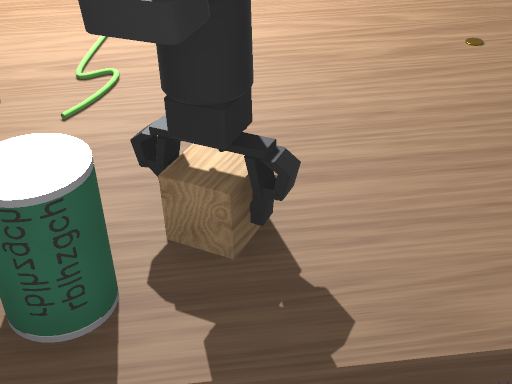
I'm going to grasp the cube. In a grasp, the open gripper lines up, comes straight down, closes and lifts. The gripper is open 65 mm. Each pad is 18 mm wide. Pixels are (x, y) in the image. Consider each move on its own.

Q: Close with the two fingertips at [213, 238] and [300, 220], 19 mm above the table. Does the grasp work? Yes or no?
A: No

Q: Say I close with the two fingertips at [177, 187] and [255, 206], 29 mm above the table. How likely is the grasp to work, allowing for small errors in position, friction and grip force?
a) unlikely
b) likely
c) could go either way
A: b

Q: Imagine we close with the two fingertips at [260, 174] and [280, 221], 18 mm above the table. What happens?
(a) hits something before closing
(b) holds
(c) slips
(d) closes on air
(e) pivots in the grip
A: c
